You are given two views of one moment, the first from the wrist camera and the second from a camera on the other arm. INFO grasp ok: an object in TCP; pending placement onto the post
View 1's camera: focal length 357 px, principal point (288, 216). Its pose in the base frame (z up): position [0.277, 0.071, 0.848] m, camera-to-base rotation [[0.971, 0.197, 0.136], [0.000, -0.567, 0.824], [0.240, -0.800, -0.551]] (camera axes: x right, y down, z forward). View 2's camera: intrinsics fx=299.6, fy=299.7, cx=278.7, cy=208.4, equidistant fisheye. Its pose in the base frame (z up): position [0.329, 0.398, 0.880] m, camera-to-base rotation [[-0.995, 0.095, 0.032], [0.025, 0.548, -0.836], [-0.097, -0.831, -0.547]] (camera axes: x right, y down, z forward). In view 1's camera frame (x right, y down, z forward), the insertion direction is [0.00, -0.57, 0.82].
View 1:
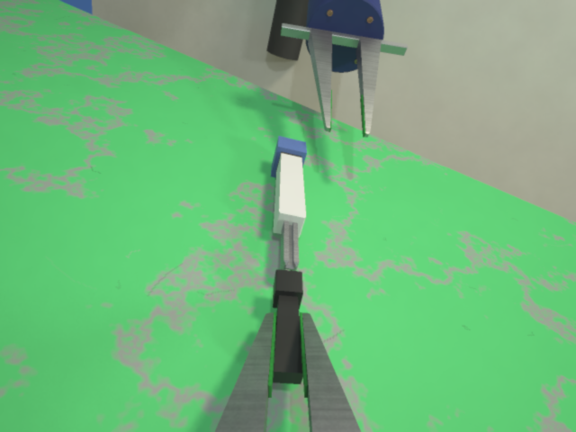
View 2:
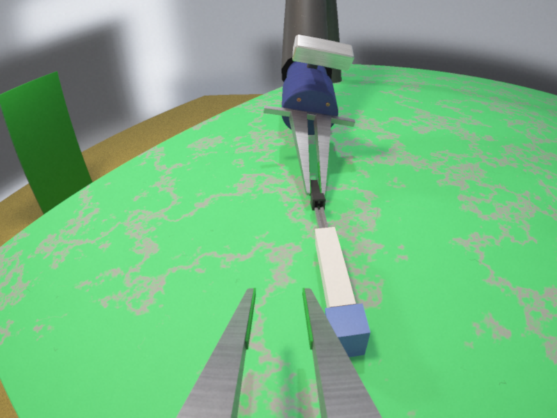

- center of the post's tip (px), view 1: (289, 269)
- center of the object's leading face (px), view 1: (287, 278)
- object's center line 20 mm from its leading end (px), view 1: (287, 317)
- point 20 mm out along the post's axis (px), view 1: (289, 302)
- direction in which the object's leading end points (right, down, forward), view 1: [0.00, -0.62, 0.79]
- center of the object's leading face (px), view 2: (318, 205)
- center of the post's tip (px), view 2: (318, 210)
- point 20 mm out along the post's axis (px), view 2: (315, 197)
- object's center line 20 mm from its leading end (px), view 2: (315, 194)
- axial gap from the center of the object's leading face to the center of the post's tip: 7.0 mm
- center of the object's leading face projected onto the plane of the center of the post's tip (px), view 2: (320, 209)
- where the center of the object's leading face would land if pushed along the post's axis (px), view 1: (287, 267)

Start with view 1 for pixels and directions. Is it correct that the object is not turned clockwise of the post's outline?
Yes

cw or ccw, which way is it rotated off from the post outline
ccw

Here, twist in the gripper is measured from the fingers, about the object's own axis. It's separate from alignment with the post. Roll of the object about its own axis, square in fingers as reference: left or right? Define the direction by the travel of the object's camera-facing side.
right

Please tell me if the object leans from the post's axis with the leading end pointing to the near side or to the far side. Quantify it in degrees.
3 degrees to the near side

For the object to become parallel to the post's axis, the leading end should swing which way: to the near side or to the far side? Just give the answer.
far side

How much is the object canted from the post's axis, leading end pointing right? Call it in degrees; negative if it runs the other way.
0

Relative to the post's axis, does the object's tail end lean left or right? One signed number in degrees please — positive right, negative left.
0

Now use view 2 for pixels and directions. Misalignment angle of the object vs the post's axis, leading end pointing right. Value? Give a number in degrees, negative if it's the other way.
1
